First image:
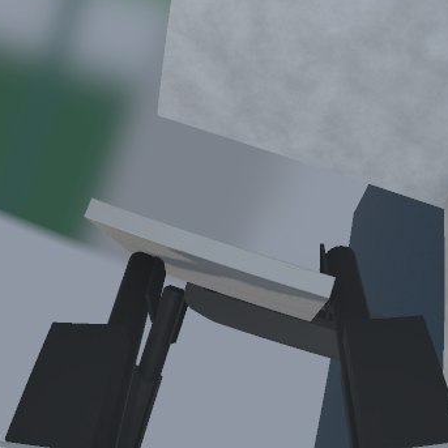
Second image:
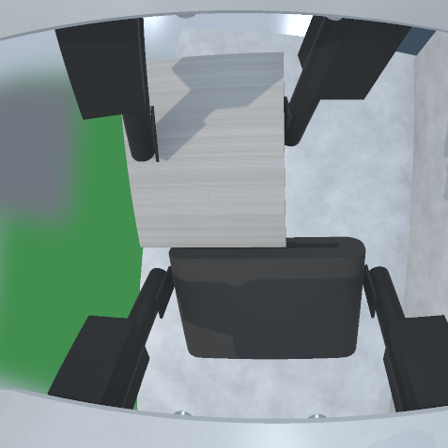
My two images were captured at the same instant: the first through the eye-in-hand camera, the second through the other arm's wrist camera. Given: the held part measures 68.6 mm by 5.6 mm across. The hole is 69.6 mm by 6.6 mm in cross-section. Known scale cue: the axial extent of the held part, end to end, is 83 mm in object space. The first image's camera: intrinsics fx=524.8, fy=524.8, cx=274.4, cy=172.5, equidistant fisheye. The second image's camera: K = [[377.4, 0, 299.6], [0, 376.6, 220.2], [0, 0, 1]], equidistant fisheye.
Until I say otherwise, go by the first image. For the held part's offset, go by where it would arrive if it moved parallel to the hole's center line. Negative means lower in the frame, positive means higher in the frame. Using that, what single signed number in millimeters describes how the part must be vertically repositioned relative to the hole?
-7.4 mm
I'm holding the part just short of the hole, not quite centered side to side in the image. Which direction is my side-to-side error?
Leftward.
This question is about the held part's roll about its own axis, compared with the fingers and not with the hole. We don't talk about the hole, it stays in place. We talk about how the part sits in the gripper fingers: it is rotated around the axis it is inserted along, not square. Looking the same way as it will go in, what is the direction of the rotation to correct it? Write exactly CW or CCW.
CCW
